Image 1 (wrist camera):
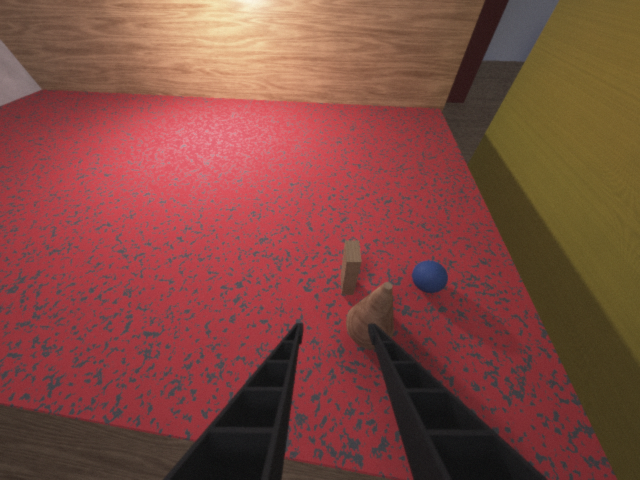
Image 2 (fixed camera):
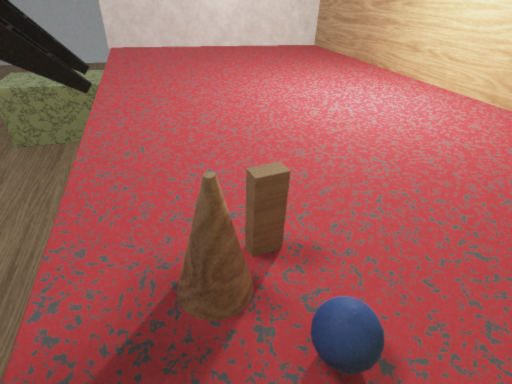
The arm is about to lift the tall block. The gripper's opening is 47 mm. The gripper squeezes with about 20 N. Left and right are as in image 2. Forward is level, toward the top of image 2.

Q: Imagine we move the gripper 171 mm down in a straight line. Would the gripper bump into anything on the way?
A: No.
